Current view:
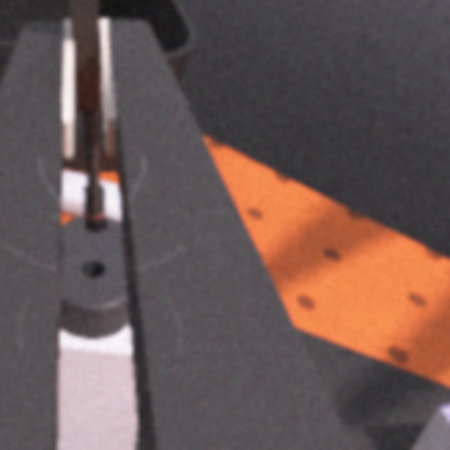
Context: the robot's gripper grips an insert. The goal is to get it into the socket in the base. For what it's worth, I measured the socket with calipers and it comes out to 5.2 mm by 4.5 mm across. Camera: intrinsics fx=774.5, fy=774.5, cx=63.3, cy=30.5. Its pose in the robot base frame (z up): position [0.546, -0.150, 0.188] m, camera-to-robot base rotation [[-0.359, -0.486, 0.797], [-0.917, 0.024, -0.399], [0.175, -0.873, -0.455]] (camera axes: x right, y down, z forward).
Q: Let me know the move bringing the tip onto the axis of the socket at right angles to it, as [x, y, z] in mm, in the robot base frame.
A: [0.1, -0.1, 0.0]
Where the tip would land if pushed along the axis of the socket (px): (93, 269)
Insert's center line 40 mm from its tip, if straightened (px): (107, 37)

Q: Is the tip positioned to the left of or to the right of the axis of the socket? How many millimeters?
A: Left, 0.1 mm

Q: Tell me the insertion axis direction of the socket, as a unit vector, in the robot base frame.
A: [-0.07, -0.13, -0.99]

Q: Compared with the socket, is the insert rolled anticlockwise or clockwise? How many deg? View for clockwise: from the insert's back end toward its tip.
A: Can't tell exactly from this view: probably between 26 deg clockwise and 11 deg anticlockwise. A closer look or another angle would help.
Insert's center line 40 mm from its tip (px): (86, 36)

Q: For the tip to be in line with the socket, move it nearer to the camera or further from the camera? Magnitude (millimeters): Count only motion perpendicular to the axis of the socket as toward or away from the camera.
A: Further, 0.1 mm

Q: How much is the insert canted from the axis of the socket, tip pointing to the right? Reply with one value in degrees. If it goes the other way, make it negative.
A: 5

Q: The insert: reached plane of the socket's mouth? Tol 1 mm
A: No
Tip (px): (95, 225)
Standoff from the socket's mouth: 11.0 mm
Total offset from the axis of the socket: 0.1 mm
